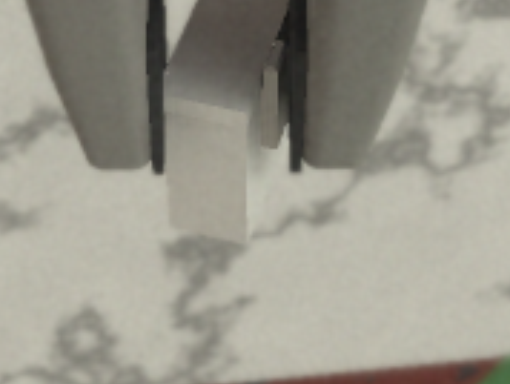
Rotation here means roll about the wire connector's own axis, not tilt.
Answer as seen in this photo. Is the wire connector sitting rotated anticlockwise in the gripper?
no
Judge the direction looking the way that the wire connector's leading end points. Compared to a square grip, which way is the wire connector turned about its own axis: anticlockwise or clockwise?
clockwise
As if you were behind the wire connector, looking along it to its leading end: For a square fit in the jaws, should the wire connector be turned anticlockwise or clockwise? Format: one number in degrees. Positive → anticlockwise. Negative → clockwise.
17
